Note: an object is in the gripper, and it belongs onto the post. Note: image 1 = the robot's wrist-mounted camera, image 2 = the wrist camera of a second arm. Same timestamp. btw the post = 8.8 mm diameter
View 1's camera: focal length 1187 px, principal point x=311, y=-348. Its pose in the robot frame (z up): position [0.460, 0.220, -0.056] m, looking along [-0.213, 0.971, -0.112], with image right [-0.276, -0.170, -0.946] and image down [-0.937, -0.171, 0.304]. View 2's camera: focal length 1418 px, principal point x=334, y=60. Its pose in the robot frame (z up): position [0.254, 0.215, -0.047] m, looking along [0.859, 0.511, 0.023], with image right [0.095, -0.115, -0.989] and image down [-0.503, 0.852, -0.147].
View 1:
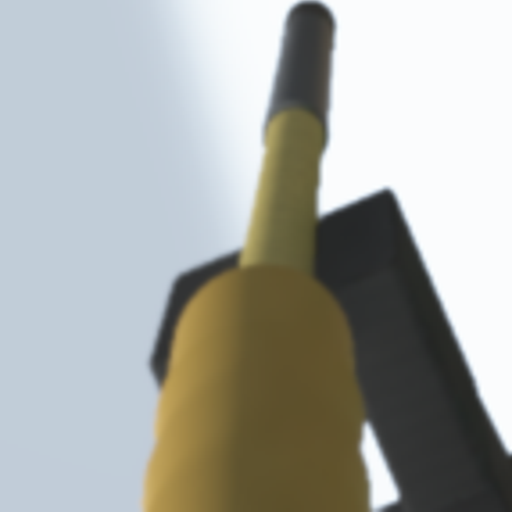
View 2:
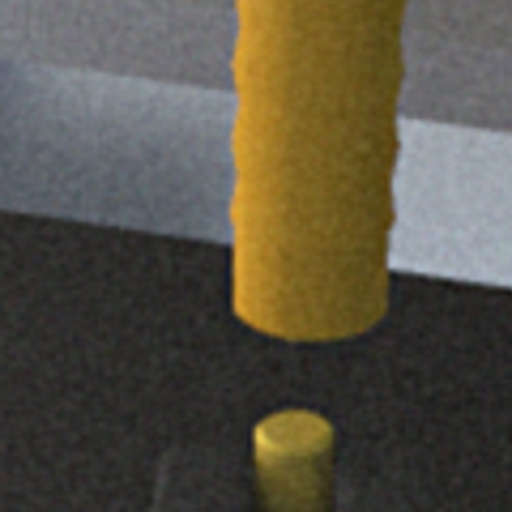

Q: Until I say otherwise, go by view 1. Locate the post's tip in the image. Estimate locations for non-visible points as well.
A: x=270, y=321
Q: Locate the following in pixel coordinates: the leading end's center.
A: x=263, y=351
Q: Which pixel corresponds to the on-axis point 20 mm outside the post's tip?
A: x=254, y=441
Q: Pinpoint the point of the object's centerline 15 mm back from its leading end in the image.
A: x=259, y=459
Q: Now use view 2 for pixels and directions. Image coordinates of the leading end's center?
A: x=310, y=303
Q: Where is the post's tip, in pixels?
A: x=294, y=428
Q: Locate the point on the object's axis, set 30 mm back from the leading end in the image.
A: x=319, y=46
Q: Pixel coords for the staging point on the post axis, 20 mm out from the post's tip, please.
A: x=293, y=261
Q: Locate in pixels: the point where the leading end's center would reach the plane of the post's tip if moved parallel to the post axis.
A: x=310, y=411
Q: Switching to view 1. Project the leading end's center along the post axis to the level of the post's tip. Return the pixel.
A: x=272, y=282
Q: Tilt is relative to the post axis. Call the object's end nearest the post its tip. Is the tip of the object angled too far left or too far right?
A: Too far left
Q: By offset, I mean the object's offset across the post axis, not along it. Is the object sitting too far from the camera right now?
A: No
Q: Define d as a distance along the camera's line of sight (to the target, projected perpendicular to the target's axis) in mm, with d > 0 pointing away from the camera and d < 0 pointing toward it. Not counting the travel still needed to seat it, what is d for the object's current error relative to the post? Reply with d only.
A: -4.1
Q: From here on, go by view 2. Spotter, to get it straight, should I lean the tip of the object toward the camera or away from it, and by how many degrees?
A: Toward the camera, 3°
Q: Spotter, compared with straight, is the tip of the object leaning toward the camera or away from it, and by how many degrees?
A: Away from the camera, 3°
